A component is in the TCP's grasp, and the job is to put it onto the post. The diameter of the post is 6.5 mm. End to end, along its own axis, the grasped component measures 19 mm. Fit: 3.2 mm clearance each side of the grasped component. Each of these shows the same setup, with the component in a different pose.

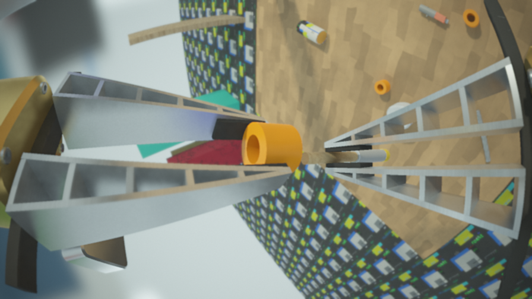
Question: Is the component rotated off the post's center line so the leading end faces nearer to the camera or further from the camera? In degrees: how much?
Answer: 0°
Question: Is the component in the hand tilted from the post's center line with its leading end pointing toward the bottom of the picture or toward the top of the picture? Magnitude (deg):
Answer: 0°

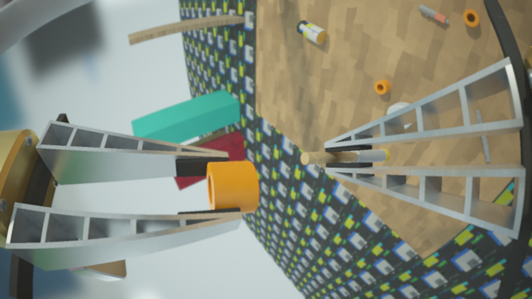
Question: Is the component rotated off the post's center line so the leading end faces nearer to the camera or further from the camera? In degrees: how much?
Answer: 8° nearer
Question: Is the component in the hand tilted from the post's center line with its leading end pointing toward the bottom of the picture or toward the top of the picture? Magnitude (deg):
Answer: 0°

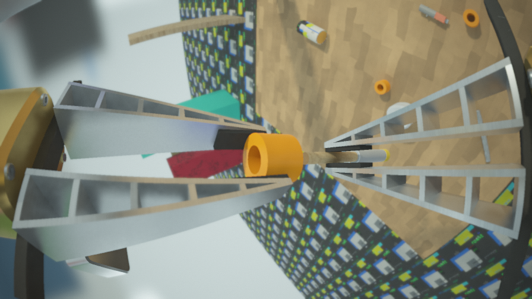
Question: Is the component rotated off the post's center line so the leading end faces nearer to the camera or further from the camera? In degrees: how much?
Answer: 0°
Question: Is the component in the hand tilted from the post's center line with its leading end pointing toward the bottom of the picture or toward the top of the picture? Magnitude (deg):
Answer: 0°

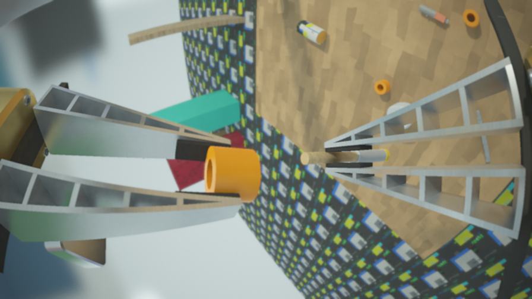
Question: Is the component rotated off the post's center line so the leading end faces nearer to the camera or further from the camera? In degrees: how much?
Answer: 3° nearer
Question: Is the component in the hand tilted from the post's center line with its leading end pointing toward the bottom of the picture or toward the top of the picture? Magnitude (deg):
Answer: 5° down

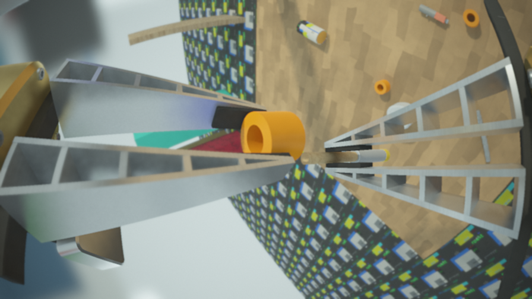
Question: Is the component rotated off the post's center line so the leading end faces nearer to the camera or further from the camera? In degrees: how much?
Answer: 5° further
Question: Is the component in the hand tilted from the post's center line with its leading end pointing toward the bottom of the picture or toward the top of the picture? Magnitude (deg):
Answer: 7° up

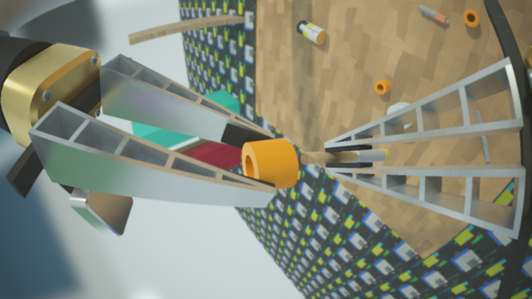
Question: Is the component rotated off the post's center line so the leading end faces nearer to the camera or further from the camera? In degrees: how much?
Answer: 9° nearer
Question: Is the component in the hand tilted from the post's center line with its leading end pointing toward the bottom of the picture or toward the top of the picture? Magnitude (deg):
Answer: 7° up

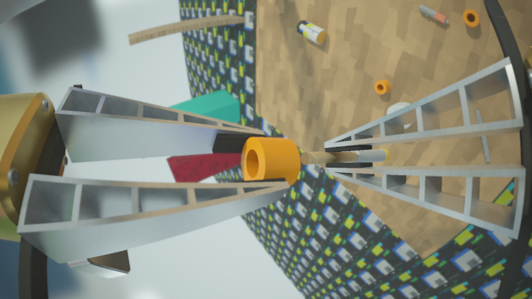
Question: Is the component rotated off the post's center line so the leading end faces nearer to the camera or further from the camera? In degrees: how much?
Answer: 0°
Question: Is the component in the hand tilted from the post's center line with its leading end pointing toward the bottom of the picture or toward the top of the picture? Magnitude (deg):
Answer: 0°

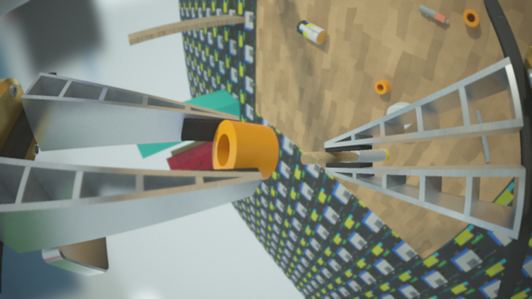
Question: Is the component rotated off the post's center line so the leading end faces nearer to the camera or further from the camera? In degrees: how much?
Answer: 5° further
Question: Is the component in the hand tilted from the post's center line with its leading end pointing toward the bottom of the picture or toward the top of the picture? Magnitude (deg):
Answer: 3° down
